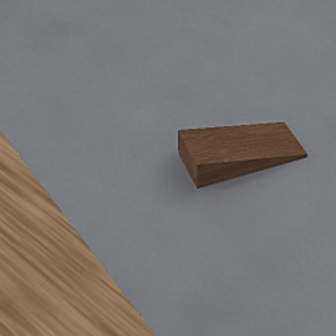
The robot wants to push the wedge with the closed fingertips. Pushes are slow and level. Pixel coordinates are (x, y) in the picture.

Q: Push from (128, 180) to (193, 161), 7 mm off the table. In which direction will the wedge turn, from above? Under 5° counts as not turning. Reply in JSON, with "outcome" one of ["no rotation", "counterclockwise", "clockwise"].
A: {"outcome": "no rotation"}
